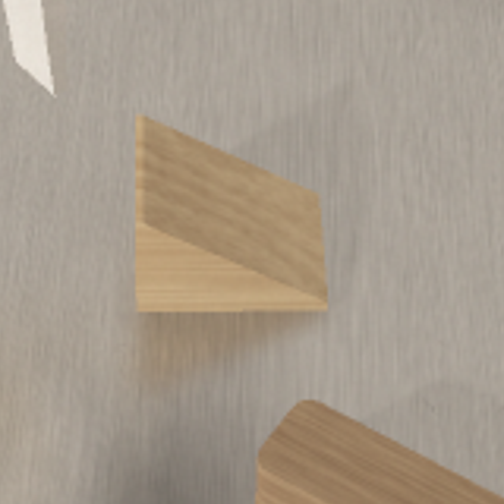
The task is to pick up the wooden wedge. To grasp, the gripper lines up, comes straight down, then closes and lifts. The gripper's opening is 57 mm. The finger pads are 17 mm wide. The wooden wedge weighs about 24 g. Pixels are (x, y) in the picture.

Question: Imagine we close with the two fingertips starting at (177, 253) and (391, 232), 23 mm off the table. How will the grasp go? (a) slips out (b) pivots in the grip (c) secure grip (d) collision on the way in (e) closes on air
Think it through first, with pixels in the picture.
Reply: Way in: a finger hits the wooden wedge at (162, 215).
Answer: d
